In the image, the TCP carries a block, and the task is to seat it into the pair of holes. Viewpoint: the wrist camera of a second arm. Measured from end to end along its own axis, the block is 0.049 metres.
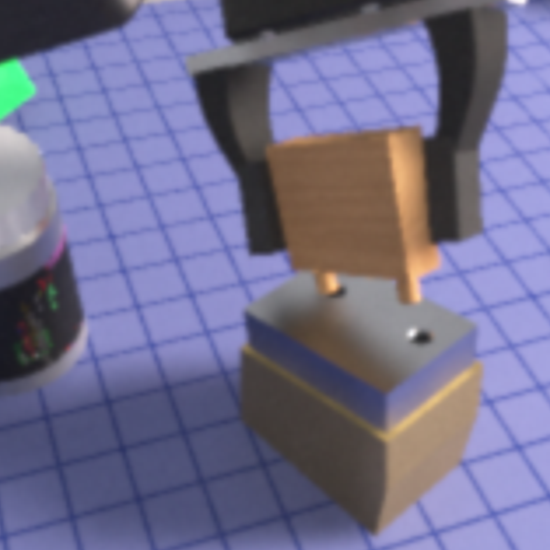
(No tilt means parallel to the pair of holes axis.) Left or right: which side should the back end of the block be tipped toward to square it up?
Right
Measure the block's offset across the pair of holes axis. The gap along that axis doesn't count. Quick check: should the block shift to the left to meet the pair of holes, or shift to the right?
It should shift to the right.
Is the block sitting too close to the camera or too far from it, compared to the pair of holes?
Too close
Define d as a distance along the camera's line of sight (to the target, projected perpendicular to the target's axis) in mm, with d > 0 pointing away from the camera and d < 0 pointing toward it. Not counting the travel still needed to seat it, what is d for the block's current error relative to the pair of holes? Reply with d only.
-3.3
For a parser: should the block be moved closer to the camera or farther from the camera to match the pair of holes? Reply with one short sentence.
It should be moved farther from the camera.
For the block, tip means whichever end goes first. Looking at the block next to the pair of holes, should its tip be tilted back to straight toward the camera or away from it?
Its tip should be tilted back away from the camera.
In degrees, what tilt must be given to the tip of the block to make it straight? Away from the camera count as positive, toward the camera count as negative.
+19°
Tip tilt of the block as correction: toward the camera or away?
As correction, the tip should be tilted 19° away from the camera.
